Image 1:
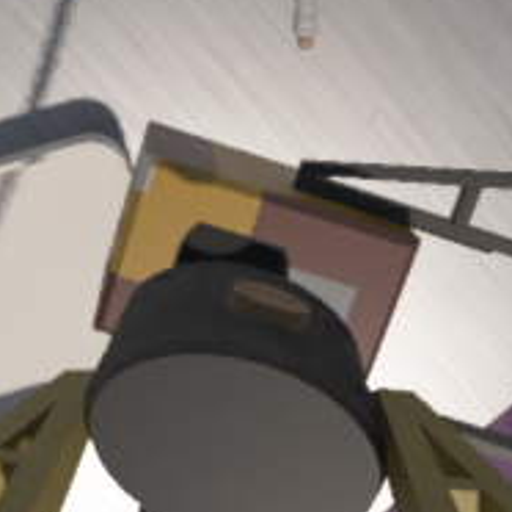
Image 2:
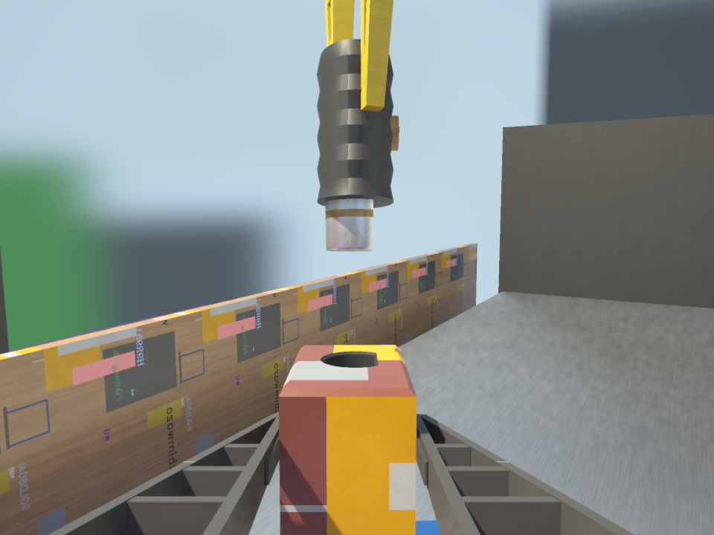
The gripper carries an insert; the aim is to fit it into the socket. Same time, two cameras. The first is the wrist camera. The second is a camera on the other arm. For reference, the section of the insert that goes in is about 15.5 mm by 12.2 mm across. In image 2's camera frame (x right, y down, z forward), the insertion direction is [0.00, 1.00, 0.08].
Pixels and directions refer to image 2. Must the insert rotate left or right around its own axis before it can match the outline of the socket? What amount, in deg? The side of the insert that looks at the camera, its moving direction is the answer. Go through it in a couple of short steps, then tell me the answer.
Across its leading end, its midline runs from (333, 250) to (377, 250)
Matched to the socket, that would run from (333, 250) to (377, 250)
So it's rolled about 0°
So: 0°
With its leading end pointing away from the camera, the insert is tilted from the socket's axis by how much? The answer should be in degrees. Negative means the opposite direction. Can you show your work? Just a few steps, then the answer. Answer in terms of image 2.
If it were straight, the insert would be seen about 87° from end-on
It's seen about 92° from end-on
Its rear end leans 92 - 87 = 5° farther from the camera, so its leading end points closer to the camera
So: -5
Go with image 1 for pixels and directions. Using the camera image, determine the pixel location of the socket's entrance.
(231, 269)
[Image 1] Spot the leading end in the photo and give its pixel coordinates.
(243, 320)
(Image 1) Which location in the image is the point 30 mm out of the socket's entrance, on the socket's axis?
(243, 323)
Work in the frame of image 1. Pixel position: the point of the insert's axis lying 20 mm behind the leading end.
(240, 363)
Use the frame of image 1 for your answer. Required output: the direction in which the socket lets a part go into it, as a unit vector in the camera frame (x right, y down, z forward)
[-0.04, -0.33, 0.94]
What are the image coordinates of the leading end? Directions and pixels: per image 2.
(355, 250)
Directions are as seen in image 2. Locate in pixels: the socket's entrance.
(355, 358)
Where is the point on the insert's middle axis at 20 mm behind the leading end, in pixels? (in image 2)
(355, 173)
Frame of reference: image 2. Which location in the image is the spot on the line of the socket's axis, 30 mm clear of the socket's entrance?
(355, 244)
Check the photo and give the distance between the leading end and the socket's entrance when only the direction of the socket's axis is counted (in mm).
28.5
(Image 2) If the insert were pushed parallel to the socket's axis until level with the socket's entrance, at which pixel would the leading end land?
(355, 359)
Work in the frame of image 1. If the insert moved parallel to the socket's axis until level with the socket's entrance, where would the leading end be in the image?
(231, 269)
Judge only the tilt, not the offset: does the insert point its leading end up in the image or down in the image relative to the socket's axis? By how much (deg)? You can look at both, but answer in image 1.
1° down
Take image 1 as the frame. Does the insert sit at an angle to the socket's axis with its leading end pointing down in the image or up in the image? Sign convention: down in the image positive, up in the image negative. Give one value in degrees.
1
